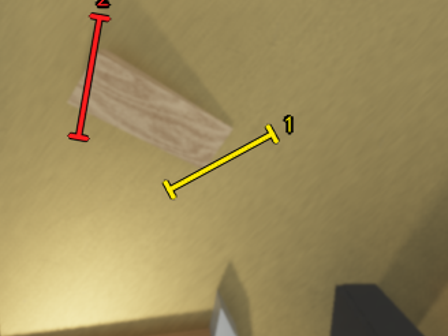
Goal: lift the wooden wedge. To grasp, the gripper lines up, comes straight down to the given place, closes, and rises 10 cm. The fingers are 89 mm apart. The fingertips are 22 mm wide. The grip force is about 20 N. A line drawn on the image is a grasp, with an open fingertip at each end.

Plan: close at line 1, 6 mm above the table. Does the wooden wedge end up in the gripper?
No
